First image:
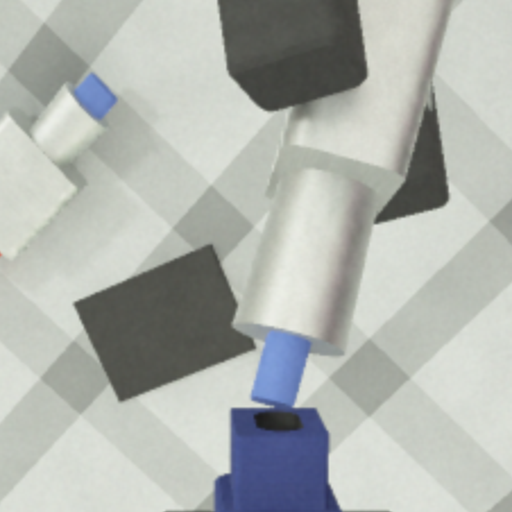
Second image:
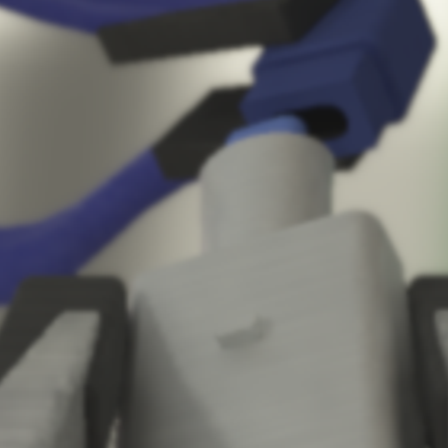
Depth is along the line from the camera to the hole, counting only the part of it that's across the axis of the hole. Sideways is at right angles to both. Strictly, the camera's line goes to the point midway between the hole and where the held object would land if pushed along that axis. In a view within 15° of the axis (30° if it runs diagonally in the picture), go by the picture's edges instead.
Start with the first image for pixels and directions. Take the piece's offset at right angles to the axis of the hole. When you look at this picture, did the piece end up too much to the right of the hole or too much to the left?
left
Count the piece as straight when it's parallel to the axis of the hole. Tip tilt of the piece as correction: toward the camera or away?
As correction, the tip should be tilted 15.1° away from the camera.
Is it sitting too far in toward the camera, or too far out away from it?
Too far in toward the camera
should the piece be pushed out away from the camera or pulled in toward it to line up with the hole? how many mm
pushed out away from the camera, 4 mm
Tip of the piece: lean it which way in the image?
Right
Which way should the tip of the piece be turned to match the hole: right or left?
Right
